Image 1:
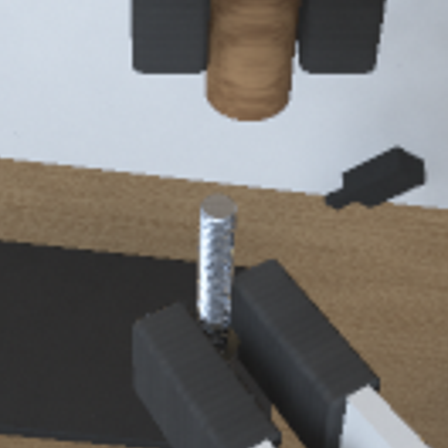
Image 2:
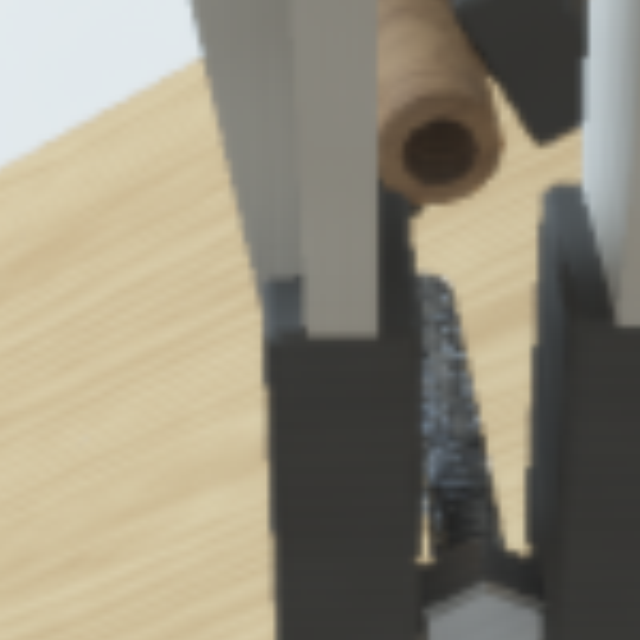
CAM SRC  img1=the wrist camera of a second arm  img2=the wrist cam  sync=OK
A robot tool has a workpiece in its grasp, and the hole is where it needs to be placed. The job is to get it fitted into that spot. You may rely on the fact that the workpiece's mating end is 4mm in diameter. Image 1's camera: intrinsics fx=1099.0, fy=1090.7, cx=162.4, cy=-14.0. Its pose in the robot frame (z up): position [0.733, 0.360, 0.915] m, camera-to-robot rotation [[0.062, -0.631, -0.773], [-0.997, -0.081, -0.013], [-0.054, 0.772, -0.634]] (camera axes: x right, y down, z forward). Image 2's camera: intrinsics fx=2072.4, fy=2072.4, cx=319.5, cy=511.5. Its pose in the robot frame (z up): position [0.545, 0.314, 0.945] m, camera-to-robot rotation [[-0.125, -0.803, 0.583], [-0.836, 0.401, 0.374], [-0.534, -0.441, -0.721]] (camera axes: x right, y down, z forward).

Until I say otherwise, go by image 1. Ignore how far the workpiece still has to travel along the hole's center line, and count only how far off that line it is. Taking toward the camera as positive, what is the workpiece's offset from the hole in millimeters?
1.4 mm
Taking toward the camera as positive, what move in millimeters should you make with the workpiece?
-1.4 mm
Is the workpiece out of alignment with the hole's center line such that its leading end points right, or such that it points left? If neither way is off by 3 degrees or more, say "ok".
ok
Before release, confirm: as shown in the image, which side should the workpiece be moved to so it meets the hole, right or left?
Right
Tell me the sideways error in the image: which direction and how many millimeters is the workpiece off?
Left, 2.4 mm
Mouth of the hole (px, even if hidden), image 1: x=247, y=94
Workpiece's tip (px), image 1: x=218, y=206
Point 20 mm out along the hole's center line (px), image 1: x=238, y=223
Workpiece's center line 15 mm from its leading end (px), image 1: x=214, y=290
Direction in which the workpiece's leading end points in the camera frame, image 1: [0.00, -0.79, -0.62]
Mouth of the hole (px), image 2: x=439, y=153
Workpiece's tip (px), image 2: x=423, y=298
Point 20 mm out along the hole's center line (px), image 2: x=478, y=335
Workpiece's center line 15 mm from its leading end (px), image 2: x=452, y=459
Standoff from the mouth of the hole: 15.7 mm
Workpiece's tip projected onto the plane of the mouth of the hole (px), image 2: x=398, y=158
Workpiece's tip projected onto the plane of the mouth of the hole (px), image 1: x=223, y=102
